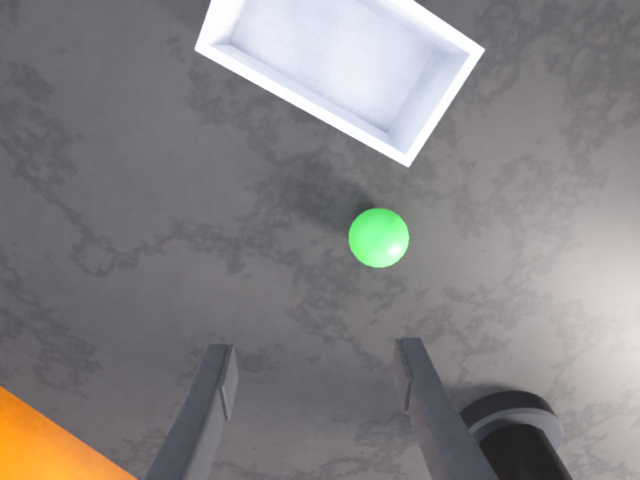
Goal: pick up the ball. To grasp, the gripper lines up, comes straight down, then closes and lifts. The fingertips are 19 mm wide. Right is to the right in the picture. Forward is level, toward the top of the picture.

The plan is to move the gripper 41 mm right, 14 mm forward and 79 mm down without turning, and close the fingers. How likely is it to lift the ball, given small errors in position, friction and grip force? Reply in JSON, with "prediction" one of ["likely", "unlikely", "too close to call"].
{"prediction": "likely"}
